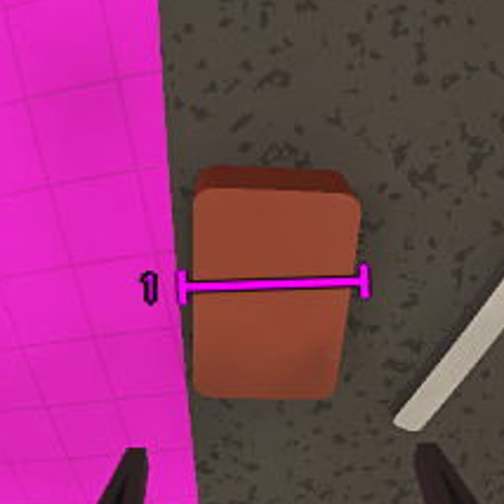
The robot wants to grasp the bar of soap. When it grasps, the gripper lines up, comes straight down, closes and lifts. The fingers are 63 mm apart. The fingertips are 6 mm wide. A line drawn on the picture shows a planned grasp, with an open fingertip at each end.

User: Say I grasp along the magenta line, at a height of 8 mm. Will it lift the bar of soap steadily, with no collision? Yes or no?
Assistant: Yes
